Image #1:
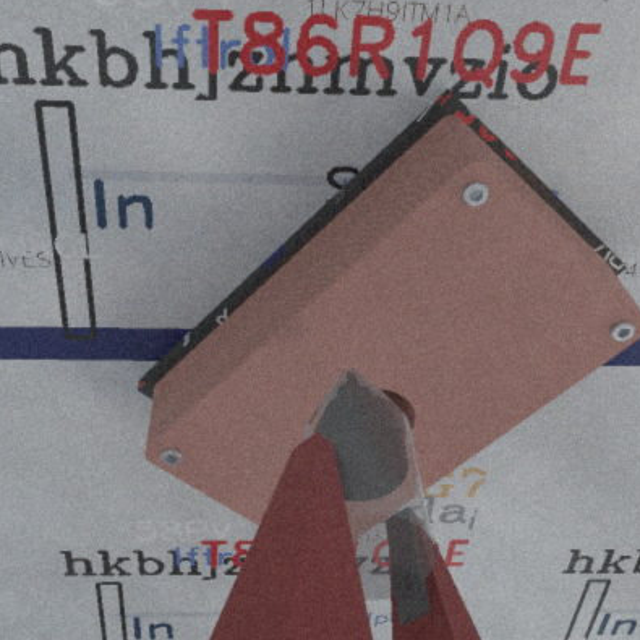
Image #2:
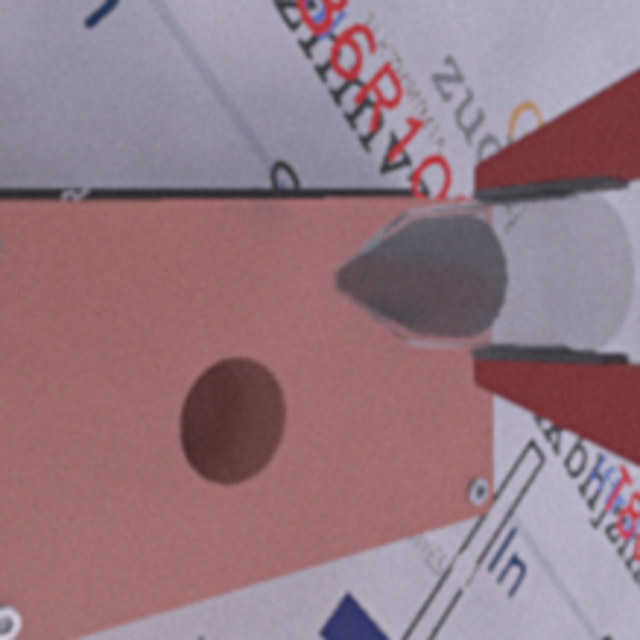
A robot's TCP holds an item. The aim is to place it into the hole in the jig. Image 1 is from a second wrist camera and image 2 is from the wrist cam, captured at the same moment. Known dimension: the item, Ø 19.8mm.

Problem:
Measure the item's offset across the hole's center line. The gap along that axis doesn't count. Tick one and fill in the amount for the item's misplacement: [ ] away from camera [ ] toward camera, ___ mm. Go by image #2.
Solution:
Away from camera, 7.5 mm
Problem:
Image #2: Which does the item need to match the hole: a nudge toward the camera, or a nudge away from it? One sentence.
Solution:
It needs a nudge toward the camera.
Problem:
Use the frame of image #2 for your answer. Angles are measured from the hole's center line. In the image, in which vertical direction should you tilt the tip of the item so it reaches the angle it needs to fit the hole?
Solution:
Up
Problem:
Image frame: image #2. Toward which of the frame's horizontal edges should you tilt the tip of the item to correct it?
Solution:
Toward the top edge
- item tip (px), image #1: (350, 377)
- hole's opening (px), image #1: (372, 421)
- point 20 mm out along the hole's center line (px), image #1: (384, 486)
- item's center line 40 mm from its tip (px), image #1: (368, 528)
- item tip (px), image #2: (342, 280)
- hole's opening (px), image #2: (234, 421)
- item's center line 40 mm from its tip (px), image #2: (548, 273)
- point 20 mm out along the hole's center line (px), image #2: (315, 440)
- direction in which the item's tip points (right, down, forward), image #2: [-0.67, 0.00, 0.74]
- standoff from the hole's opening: 12.0 mm
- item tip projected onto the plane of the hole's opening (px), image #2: (294, 276)
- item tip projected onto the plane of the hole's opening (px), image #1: (344, 341)
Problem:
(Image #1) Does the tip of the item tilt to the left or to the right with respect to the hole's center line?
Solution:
right
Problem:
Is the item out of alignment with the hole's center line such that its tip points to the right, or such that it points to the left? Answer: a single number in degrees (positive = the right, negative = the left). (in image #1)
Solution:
2
